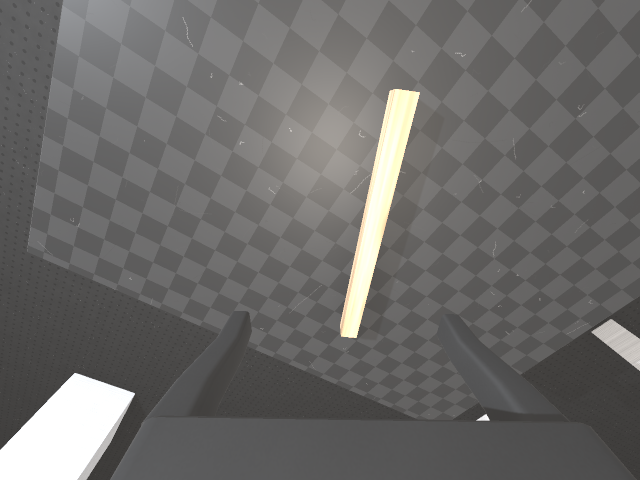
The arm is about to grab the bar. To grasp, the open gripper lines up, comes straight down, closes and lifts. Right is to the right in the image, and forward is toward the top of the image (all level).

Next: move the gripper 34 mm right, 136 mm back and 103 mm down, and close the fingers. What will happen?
The fingers miss it, and close on air.
